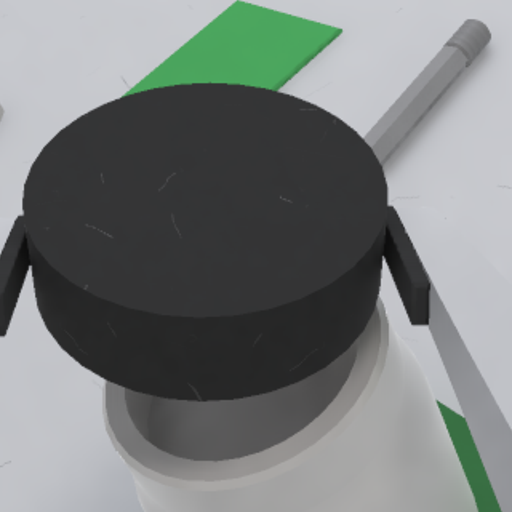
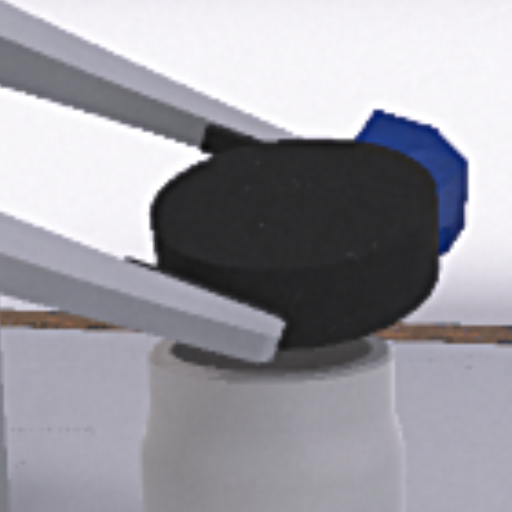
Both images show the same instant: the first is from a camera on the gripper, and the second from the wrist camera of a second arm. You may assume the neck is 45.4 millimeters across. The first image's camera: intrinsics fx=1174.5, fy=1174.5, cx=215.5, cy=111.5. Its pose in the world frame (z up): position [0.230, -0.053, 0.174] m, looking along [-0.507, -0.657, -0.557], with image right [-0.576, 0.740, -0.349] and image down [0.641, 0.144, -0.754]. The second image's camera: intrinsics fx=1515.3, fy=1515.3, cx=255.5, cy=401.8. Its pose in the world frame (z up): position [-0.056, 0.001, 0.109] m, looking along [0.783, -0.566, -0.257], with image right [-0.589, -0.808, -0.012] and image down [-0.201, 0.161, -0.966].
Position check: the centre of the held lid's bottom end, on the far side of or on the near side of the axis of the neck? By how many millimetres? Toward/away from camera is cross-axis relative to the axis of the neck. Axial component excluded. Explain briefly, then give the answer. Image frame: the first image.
The first image: bottom at (207, 267), neck at (239, 353)
The second image: bottom at (299, 276), neck at (271, 347)
Let g be the gap along the axis, d the offset away from the first image's camera, and s the offset to the right in the first image
s ≈ 1.7 mm
In the first image it looks 13.1 mm out along the axis: 0.71 g + 0.7 d = 13.1
In the second image it looks 5.2 mm across the axis (right is positive): 1.0 d + 0.07 s = 5.2
Solving: g = 13.4 mm, d = 5.1 mm
Final answer: Far side, 5.1 mm

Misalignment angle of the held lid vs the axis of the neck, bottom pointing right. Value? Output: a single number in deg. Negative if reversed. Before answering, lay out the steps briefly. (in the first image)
Bottom at (207, 267)
10 mm back along its center line: (205, 215)
If it were straight, that would be at (182, 219)
The difference has a component of 22.6 px right
At about 7.07 px/mm, that's 22.6 / 7.07 = 3.2 mm
Its tail end leans asin(3.2 / 10) = 19° that way, so its bottom points left
Final answer: -19

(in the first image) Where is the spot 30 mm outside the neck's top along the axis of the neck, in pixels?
(164, 212)

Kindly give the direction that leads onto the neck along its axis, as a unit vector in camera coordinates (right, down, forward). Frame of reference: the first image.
[0.35, 0.75, 0.56]

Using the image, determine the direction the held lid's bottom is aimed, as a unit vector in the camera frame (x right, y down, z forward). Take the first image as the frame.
[0.01, 0.81, 0.58]

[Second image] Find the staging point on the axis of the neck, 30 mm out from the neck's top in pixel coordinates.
(269, 183)

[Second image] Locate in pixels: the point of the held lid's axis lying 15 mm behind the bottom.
(292, 201)

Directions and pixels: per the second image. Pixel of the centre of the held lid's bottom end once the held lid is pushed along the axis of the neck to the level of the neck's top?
(299, 348)

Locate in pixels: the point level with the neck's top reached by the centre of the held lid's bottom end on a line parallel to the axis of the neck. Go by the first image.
(238, 327)

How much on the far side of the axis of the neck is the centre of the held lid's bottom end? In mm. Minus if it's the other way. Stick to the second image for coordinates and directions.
-1.3

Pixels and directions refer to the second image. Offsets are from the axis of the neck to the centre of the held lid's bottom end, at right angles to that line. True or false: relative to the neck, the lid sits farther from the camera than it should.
False
